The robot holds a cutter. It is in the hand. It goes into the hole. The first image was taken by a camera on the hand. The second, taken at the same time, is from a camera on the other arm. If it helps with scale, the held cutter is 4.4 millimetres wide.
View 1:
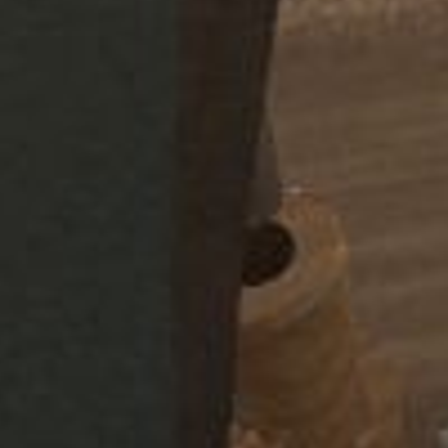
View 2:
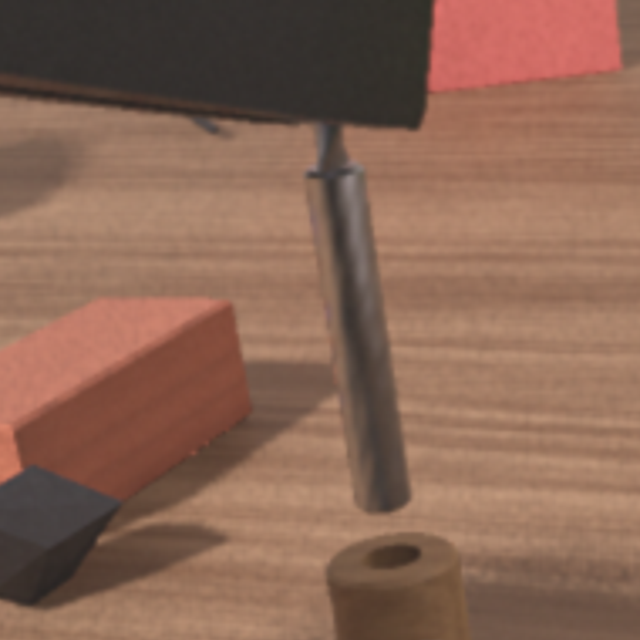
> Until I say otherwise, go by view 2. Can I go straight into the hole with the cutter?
Yes. It's lined up and straight, so slide it straight in.
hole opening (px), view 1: (254, 252)
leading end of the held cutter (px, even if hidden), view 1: (246, 203)
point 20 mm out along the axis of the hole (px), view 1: (209, 17)
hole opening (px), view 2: (391, 556)
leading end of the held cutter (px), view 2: (384, 505)
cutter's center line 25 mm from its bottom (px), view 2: (335, 183)
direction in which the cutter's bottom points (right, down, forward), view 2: [0.09, 0.91, 0.40]
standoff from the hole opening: 4 mm
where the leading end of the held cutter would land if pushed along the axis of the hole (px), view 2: (392, 556)
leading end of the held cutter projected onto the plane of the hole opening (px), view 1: (255, 251)
